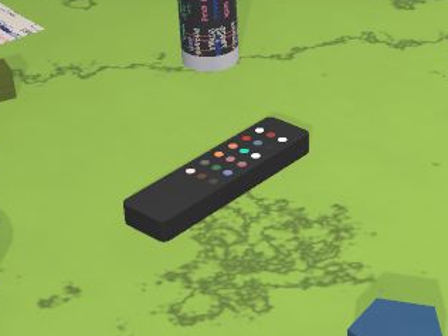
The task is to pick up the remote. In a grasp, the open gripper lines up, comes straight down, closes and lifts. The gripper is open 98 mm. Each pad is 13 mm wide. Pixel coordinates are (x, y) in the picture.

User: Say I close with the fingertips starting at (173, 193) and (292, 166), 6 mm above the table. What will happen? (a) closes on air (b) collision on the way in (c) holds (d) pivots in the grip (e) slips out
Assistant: b
